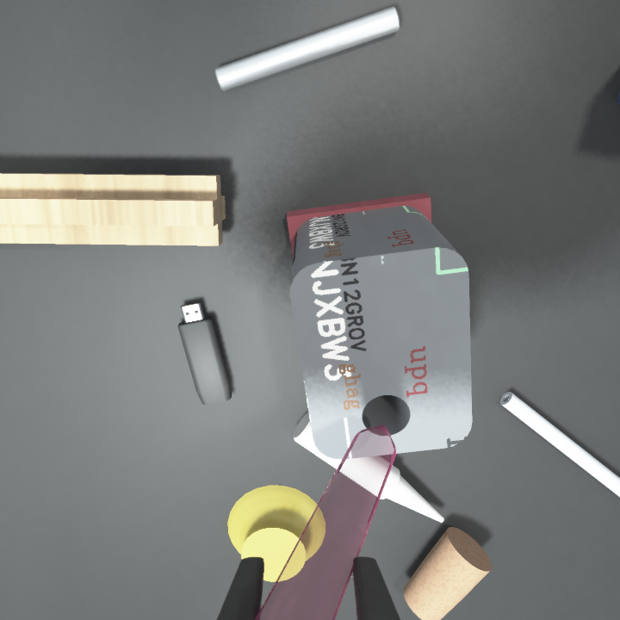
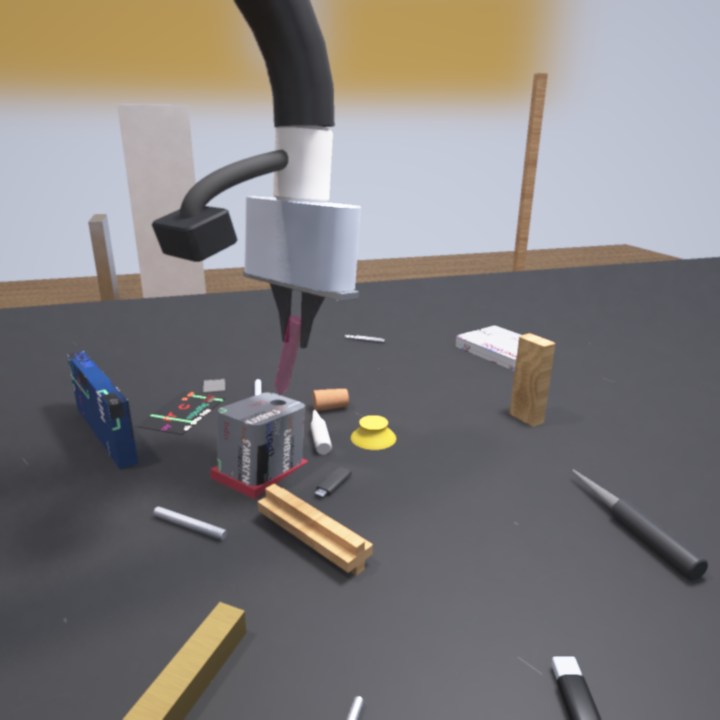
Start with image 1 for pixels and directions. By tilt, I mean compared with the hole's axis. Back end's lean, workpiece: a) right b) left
b
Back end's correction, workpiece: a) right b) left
a
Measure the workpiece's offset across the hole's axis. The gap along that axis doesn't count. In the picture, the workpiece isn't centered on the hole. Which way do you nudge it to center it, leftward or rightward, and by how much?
Rightward, 2 mm
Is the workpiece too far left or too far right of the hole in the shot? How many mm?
Left, 2 mm
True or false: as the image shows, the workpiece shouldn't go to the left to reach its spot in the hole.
True
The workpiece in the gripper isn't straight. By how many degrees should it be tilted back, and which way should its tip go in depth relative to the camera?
10.9°, tip toward the camera
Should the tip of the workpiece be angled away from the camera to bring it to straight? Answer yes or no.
no
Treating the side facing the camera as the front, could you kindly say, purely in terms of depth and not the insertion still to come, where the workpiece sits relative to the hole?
In front of it
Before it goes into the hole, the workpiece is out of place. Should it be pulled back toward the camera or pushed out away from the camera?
Pushed out
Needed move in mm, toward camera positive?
-1 mm
